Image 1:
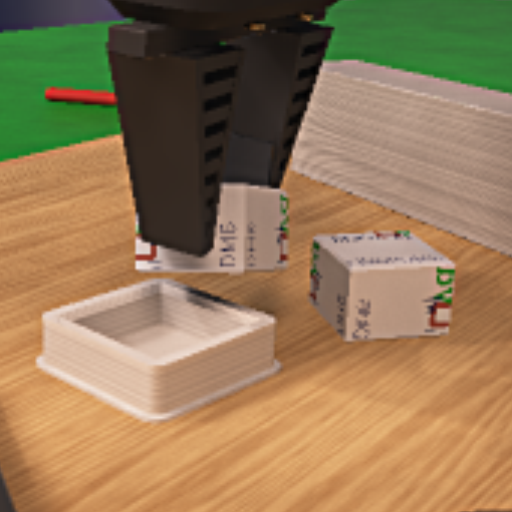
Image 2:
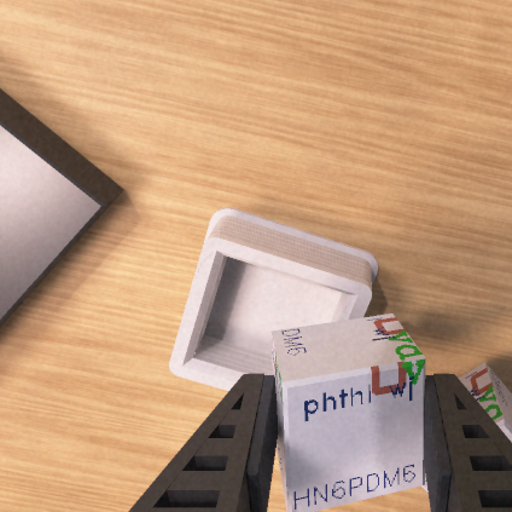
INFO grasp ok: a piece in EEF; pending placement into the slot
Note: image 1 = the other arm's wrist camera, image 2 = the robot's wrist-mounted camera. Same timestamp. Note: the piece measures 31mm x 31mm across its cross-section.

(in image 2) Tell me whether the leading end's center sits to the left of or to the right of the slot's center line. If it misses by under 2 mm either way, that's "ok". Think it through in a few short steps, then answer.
Leading end at (334, 377), slot at (267, 331)
Gap along the axis ≈ 8.3 mm
Pushed straight in, it lands at (335, 354)
Its miss has a component of 71.3 px right
Scale that way ≈ 3.71 px/mm
Offset = 71.3 / 3.71 = 19.2 mm
=> right

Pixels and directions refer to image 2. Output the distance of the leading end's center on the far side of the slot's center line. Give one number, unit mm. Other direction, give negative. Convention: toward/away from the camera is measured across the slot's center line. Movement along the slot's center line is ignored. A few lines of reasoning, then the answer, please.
Image 2: leading end at (334, 377), slot at (267, 331)
Image 1: leading end at (213, 271), slot at (159, 317)
Let g be the gap along the axis, d the offset away from image 2's camera, and s the offset to the right in image 2
s ≈ 19.2 mm
In image 2 it looks 6.6 mm out along the axis: 0.63 g + 0.78 d - 0.08 s = 6.6
In image 1 it looks 12.6 mm out along the axis: 0.93 g - 0.22 d + 0.3 s = 12.6
Solving: g = 8.2 mm, d = 3.8 mm
=> 3.8

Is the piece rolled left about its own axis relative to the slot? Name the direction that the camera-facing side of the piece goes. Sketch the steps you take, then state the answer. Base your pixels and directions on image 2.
Across its leading end, its midline runs from (276, 387) to (388, 367)
Matched to the slot, that would run from (279, 368) to (385, 385)
So it's rolled about 19° left
=> yes

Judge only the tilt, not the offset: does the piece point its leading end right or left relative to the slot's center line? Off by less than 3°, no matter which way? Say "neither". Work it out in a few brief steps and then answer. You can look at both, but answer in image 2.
Leading end at (334, 377)
20 mm back along its center line: (355, 430)
If it were straight, that would be at (329, 445)
The difference has a component of 22.7 px right
At about 4.6 px/mm, that's 22.7 / 4.6 = 4.9 mm
Its tail end leans asin(4.9 / 20) = 14° that way, so its leading end points left
=> left

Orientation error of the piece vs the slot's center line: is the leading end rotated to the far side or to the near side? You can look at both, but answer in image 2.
far side

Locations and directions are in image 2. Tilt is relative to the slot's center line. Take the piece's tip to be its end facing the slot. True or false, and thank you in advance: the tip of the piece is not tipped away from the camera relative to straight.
False

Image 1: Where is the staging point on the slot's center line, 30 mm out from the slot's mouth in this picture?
(160, 207)

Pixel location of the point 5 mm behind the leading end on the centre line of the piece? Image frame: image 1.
(213, 253)

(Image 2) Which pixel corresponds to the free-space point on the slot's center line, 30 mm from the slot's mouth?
(242, 424)

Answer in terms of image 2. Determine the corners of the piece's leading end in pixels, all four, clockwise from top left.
(274, 332), (388, 315), (389, 418), (279, 440)

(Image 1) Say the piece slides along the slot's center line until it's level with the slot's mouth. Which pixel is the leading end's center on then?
(212, 299)

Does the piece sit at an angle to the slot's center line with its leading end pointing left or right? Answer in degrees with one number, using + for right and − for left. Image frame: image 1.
1

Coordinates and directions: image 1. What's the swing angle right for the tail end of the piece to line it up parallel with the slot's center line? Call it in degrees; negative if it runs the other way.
1
